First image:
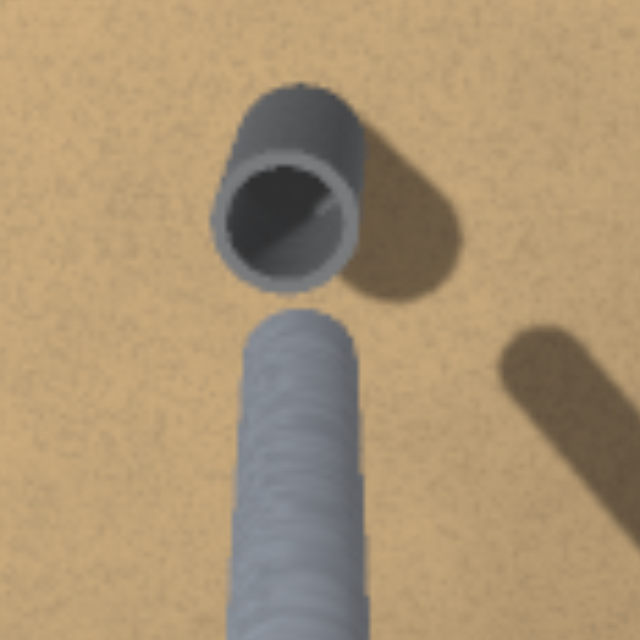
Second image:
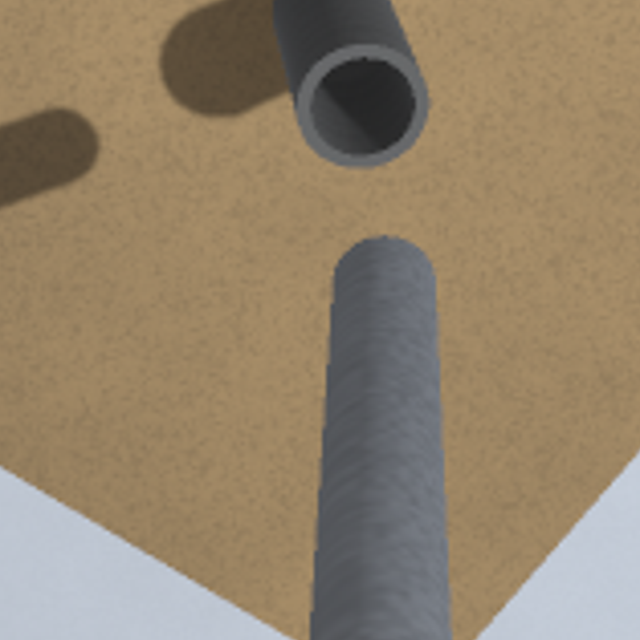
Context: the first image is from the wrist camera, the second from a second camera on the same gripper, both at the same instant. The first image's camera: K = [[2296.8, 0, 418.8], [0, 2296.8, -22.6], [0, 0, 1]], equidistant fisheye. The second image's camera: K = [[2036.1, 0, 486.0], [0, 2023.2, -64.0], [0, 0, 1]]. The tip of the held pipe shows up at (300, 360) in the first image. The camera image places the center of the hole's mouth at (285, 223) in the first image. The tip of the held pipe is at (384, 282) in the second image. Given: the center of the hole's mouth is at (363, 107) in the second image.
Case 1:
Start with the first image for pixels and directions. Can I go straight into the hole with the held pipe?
No. Tilt the held pipe's rear end 3.6 degrees left and 6.9 degrees toward the camera, pivoting on its tip. Move the held pipe 0.0029 m left and 0.0008 m toward the camera. Then guide it straight in.
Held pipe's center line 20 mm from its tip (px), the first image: (298, 505)
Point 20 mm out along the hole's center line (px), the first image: (270, 294)
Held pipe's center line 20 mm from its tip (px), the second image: (382, 416)
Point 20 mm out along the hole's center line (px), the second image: (393, 196)
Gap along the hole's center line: 0.0312 m
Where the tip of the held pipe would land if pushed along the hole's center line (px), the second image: (338, 129)
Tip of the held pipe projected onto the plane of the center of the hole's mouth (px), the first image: (318, 239)
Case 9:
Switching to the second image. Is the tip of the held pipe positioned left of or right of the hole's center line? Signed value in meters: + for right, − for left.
-0.0027
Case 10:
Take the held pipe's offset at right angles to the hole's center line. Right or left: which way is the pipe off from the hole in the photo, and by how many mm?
Left, 2.7 mm
